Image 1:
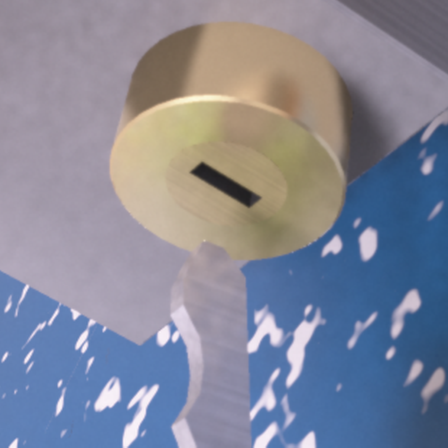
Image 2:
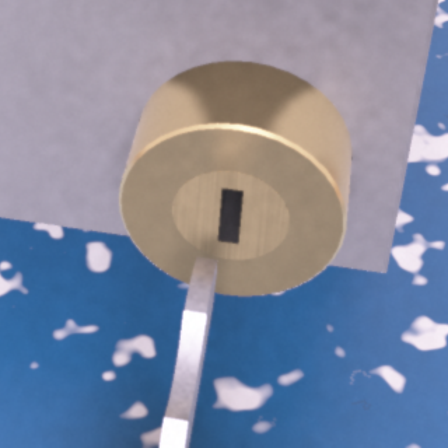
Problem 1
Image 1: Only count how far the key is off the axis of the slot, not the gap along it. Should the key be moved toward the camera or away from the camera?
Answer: toward the camera
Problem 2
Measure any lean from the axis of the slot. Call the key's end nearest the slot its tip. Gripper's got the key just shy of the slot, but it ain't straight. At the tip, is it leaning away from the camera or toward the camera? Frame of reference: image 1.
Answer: Toward
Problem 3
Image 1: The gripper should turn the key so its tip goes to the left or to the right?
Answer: So the tip goes to the right.
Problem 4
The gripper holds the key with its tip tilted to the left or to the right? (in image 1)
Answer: The tip is tilted to the left.
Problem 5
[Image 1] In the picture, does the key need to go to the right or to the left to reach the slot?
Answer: It needs to go to the right.
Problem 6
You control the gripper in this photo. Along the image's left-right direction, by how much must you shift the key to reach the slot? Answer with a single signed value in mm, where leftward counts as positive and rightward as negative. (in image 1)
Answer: -0.8 mm
